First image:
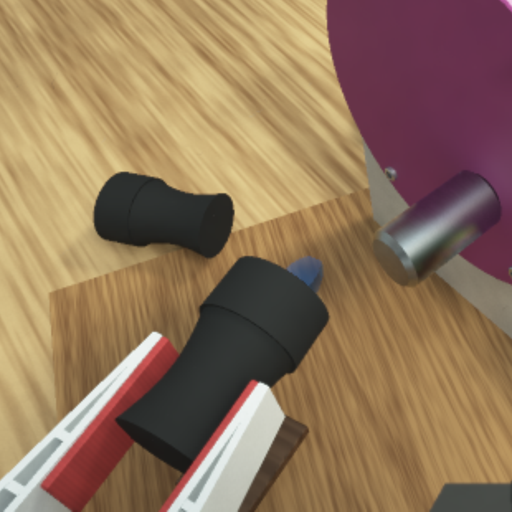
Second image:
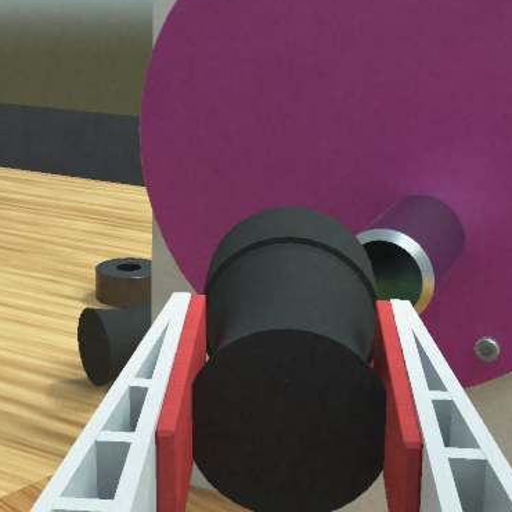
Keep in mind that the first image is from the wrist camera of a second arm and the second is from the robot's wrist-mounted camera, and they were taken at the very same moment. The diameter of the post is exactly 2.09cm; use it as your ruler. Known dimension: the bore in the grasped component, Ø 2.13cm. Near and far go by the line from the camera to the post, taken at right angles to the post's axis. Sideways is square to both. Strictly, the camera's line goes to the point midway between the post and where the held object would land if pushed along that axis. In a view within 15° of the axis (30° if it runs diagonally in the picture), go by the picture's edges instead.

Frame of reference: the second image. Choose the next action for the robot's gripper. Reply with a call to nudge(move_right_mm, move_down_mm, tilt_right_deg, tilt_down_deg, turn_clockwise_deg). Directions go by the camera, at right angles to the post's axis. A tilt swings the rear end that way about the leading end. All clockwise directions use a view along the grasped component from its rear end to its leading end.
nudge(9.8, 6.4, -19, -5, 0)
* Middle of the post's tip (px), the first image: (390, 263)
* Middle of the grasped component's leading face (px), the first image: (282, 291)
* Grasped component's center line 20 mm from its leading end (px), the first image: (238, 351)
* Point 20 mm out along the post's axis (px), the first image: (336, 302)
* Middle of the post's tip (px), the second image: (382, 279)
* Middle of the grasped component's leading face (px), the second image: (290, 285)
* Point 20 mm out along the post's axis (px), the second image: (356, 308)
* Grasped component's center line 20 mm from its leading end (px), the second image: (289, 332)
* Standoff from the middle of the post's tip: 30.5 mm
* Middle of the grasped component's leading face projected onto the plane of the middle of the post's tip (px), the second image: (338, 244)
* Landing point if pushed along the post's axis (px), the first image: (367, 231)
